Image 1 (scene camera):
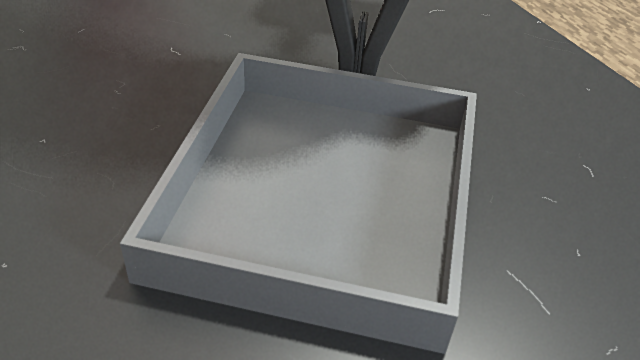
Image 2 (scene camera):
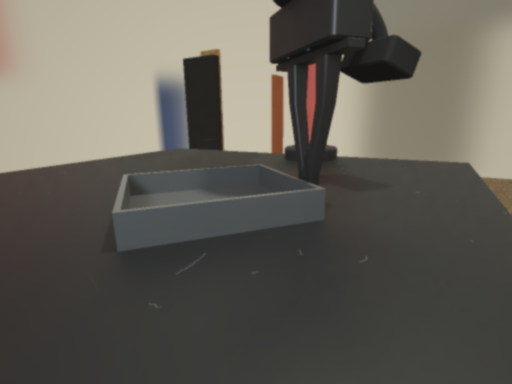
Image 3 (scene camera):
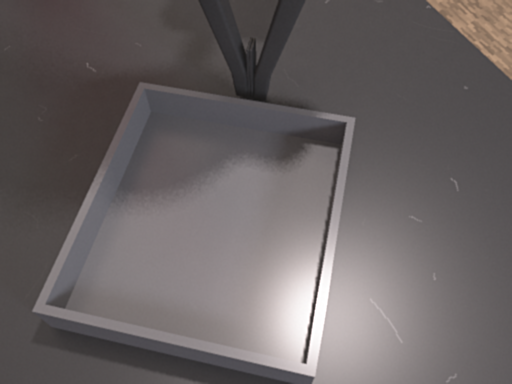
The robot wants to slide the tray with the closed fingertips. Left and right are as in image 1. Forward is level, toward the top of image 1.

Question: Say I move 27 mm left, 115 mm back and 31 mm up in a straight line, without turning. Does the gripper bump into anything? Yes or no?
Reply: Yes
